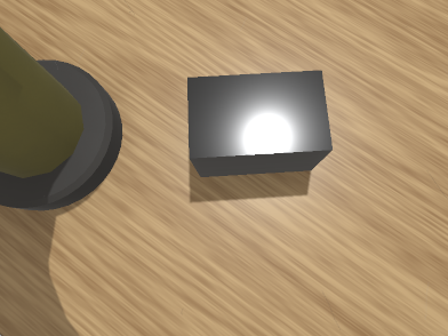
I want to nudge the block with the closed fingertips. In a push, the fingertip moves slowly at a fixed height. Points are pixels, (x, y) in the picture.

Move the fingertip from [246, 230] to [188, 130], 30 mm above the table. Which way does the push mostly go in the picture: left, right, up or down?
up

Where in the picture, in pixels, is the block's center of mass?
[255, 128]

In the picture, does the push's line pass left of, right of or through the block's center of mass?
Left of it

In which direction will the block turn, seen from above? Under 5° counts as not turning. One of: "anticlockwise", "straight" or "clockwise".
clockwise
